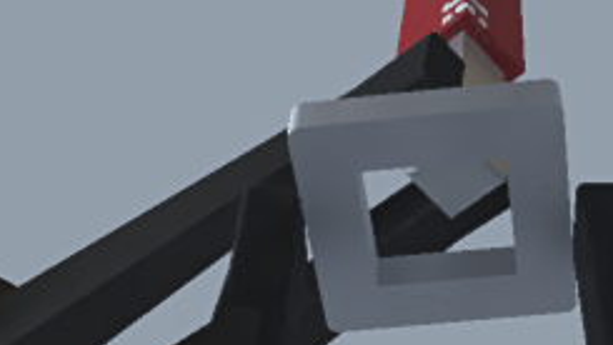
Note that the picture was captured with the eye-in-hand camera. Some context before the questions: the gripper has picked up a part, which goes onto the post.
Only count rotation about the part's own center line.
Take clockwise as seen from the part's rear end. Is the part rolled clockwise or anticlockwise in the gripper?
Anticlockwise
